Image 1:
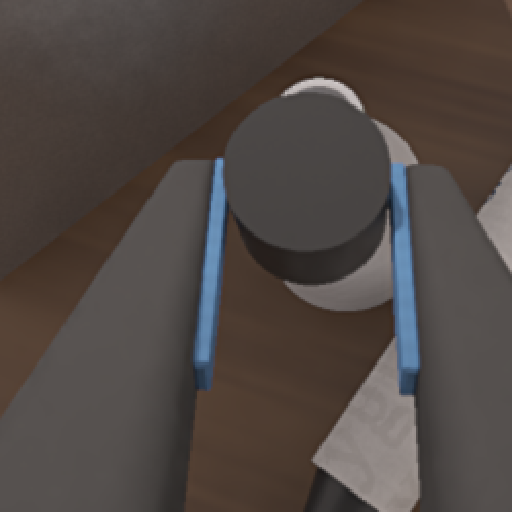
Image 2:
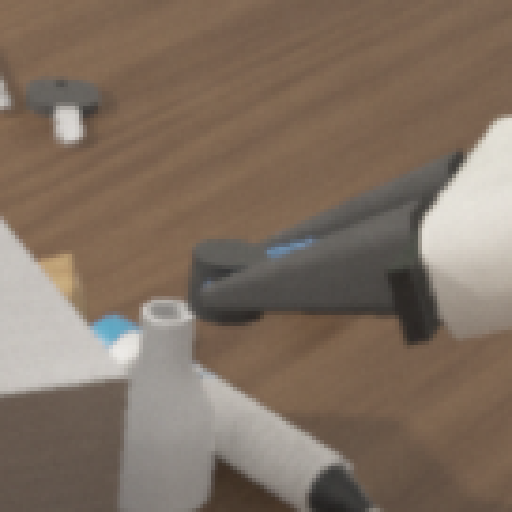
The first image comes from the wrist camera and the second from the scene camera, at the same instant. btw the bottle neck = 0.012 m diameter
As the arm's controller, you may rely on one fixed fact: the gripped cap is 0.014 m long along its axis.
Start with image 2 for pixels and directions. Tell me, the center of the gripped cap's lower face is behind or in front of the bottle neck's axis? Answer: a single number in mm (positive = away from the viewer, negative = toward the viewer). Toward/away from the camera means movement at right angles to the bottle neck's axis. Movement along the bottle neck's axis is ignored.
-3.2
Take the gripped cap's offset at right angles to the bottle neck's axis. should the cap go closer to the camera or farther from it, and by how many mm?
farther from the camera, 3.2 mm
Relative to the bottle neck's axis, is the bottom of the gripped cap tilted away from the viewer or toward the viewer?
Toward
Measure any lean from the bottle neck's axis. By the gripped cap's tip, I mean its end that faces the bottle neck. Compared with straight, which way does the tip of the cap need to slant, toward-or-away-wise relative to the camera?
Away from the camera
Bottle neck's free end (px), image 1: (316, 121)
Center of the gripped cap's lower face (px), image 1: (312, 212)
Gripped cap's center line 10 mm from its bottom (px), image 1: (308, 183)
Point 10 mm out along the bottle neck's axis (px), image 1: (307, 86)
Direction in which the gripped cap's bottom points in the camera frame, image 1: [0.06, 0.38, 0.92]
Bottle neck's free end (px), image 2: (169, 311)
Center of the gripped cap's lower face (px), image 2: (224, 311)
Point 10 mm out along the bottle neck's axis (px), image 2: (172, 271)
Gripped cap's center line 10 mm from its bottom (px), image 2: (229, 270)
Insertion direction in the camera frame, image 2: [-0.15, 0.93, 0.34]
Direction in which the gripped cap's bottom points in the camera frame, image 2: [-0.16, 0.95, 0.27]
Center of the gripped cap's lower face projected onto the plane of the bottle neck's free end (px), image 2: (223, 321)
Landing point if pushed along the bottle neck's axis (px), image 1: (314, 219)
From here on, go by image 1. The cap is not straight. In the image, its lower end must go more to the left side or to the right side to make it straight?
right
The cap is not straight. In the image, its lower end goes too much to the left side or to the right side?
left
